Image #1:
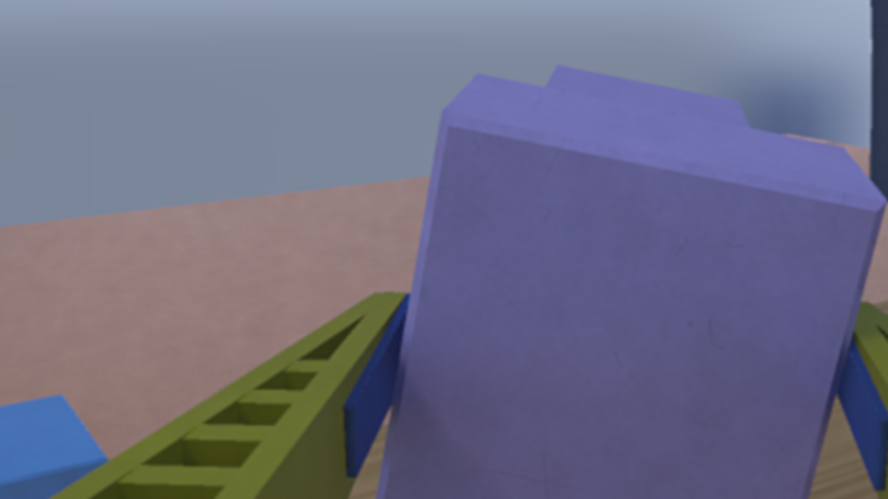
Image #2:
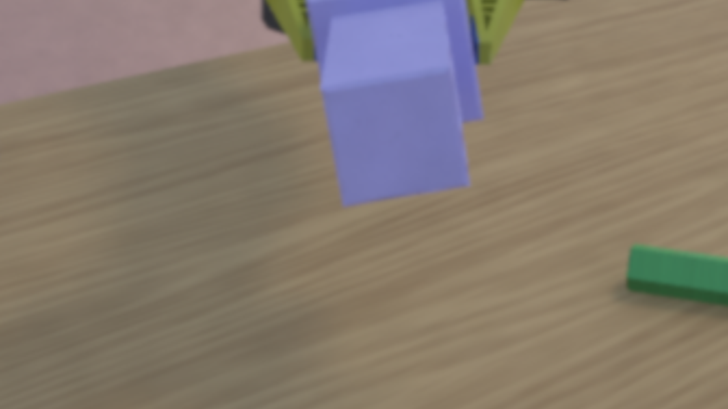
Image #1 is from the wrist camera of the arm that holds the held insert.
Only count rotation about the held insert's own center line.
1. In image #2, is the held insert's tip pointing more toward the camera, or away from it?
toward
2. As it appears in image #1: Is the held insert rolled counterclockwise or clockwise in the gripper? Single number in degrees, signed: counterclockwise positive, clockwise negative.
-11
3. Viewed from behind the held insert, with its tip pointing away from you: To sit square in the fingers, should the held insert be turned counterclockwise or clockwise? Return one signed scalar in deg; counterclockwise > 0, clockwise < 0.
11
